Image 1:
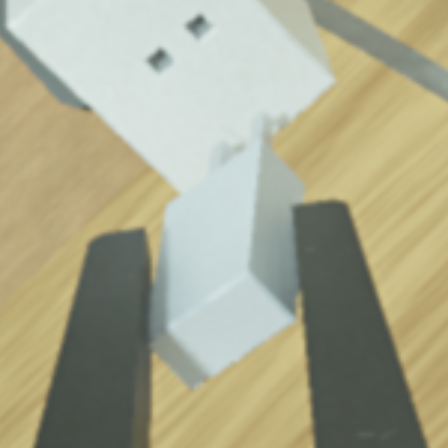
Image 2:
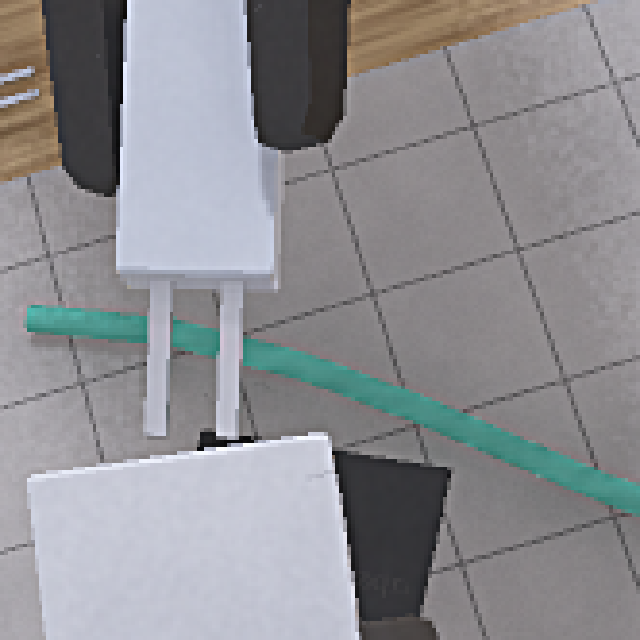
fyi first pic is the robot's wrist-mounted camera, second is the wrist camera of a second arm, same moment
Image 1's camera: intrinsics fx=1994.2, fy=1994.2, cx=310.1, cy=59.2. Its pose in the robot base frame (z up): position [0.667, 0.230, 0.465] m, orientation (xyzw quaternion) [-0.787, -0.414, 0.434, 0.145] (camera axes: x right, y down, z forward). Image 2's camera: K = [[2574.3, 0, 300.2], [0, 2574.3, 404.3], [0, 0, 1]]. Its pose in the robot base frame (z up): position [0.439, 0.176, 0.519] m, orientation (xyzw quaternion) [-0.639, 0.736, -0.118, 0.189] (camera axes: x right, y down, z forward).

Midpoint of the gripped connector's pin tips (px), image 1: (243, 134)
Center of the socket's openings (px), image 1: (180, 45)
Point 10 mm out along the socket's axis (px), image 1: (187, 83)
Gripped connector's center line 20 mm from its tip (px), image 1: (229, 244)
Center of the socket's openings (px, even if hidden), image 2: (177, 486)
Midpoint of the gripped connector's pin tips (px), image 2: (191, 437)
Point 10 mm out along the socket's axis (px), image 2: (157, 341)
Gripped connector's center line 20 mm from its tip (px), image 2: (202, 162)
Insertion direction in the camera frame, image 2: [0.14, 0.97, -0.19]
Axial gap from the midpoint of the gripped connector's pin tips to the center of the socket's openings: 5 mm
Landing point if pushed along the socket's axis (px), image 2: (200, 504)
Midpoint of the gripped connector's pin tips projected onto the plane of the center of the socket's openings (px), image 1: (238, 114)

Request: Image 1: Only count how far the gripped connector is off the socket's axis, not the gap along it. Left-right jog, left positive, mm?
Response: 4 mm

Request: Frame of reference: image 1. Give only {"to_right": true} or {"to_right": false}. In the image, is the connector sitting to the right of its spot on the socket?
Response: {"to_right": true}

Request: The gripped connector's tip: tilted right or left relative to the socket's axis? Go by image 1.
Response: Right

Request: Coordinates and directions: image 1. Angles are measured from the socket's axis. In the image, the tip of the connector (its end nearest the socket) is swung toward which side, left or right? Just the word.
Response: right

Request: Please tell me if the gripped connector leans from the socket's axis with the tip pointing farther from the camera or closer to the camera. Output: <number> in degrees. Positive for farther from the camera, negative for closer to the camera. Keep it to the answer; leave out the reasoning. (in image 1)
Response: -4

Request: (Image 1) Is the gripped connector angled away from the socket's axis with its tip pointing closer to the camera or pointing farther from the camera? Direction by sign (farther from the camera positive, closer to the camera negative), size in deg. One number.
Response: -4

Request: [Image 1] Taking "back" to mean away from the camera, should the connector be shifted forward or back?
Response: forward

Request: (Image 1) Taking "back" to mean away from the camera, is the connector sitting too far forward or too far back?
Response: too far back

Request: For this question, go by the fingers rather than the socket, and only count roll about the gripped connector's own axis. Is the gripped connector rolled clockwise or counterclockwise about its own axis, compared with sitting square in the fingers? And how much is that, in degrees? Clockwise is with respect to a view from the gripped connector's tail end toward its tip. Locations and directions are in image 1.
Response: 32° counterclockwise
